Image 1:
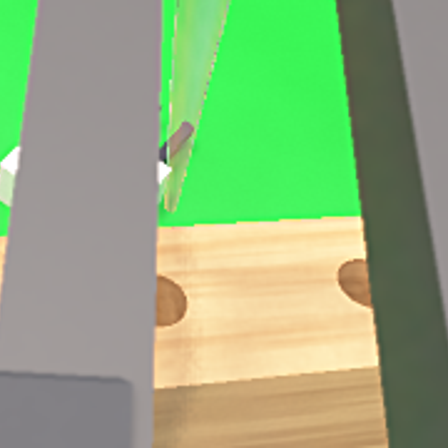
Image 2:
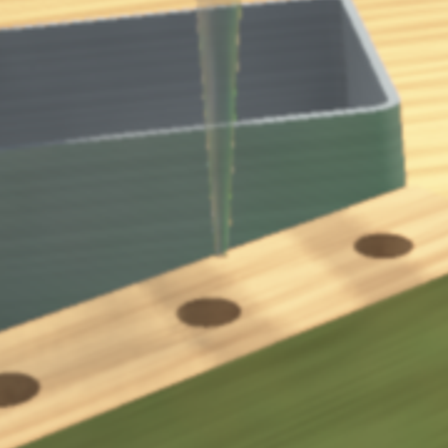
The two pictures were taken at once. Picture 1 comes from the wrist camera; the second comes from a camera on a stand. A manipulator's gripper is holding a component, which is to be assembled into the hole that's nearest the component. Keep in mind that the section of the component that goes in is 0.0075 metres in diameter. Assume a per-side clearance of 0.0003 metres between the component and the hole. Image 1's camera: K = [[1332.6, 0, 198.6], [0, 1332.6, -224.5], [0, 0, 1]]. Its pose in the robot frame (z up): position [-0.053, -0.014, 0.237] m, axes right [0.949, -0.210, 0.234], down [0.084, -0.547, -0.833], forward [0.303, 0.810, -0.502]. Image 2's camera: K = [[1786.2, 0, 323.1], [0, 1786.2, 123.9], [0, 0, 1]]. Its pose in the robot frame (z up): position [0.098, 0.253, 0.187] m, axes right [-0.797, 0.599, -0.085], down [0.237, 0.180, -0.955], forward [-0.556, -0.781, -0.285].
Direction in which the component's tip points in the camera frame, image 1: [-0.11, 0.81, 0.58]
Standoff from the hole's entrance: 9.7 mm
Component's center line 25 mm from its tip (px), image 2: [218, 42]
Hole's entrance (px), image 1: [154, 299]
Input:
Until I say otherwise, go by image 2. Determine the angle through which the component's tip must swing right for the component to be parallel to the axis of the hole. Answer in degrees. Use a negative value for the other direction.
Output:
1
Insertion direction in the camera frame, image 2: [0.01, 0.93, 0.37]
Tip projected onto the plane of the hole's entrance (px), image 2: [224, 330]
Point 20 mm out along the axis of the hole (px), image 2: [202, 159]
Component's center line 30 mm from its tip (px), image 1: [197, 31]
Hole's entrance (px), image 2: [208, 312]
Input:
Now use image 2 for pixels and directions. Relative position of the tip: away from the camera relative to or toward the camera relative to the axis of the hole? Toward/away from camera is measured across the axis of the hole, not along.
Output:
Toward
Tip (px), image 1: [170, 207]
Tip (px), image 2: [221, 256]
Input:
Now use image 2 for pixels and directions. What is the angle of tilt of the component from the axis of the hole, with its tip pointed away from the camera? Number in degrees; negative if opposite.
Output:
-12
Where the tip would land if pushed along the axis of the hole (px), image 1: [154, 267]
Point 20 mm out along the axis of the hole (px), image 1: [188, 169]
